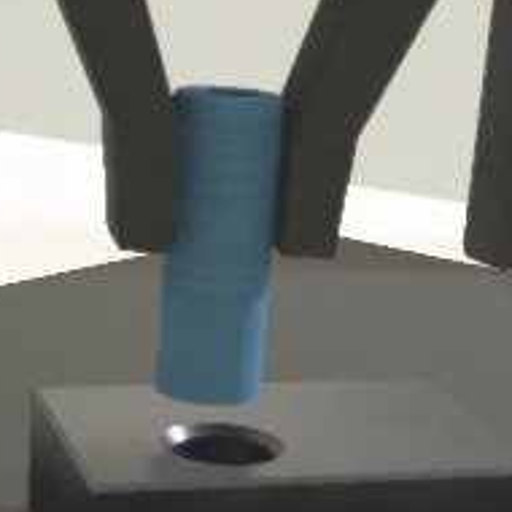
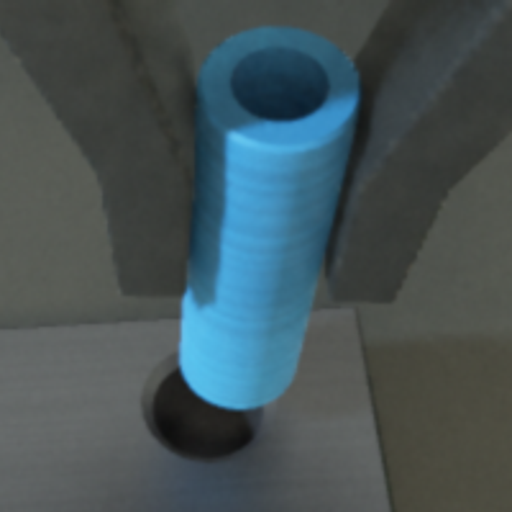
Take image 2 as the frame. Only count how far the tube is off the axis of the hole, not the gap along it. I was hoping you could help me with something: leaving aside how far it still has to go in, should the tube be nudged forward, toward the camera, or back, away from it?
forward
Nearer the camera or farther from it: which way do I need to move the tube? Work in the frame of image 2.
Nearer the camera.
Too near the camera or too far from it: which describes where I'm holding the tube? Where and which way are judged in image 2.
Too far from it.
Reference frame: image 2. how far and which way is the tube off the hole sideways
4 mm right
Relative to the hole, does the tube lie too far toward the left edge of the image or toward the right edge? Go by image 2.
It lies too far toward the right edge.
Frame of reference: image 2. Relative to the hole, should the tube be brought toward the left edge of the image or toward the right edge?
It should be brought toward the left edge.
